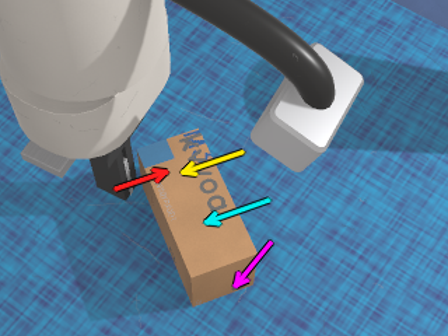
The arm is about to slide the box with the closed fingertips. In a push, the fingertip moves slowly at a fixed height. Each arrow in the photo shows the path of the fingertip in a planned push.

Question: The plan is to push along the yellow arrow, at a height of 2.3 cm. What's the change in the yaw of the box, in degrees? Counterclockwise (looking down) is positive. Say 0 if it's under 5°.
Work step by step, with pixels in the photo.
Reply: The push goes from [242, 152] to [183, 172].
In the photo, it goes mostly left.
The center of mass is at [195, 217].
The push's line passes above the center of mass.
Pushing left, above the center of mass, turns it counterclockwise.
Answer: 25
